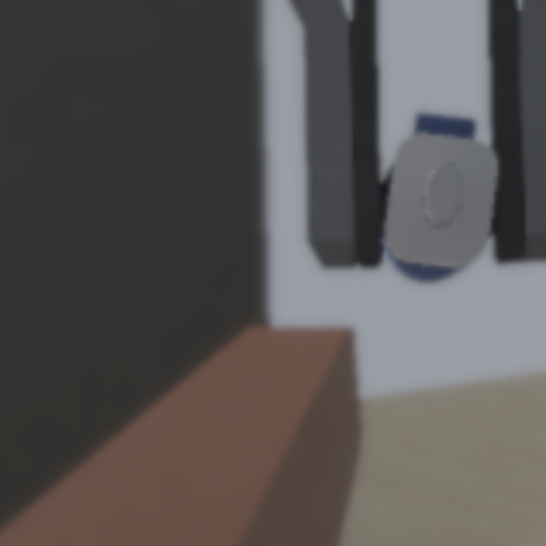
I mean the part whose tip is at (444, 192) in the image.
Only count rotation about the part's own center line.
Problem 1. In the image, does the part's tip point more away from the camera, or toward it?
Toward
